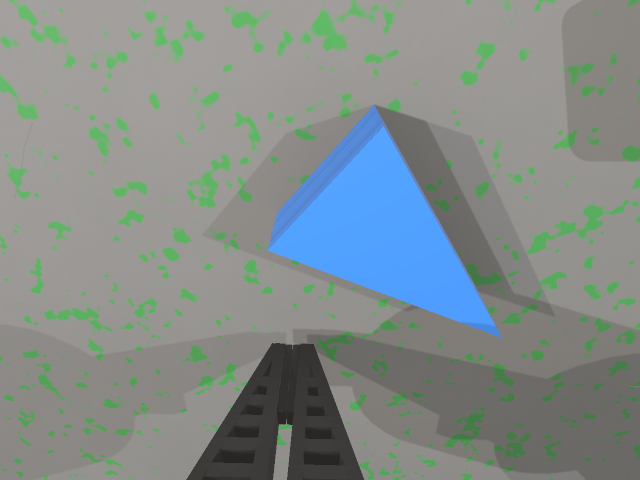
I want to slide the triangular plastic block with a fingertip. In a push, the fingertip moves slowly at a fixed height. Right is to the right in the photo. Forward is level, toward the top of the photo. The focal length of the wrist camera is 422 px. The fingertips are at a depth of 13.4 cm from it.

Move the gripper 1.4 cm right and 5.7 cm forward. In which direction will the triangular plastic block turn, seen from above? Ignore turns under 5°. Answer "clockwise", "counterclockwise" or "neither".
clockwise
